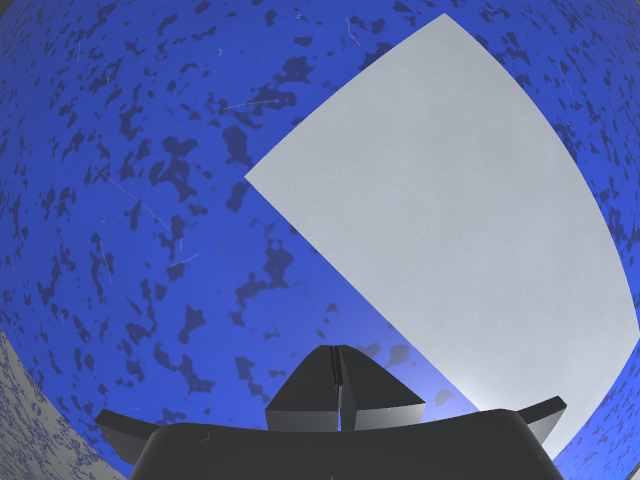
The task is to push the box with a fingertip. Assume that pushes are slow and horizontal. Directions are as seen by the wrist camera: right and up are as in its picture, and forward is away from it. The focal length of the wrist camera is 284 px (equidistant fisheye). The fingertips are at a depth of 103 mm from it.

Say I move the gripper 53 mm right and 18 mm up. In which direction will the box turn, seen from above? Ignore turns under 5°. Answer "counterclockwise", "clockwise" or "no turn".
no turn
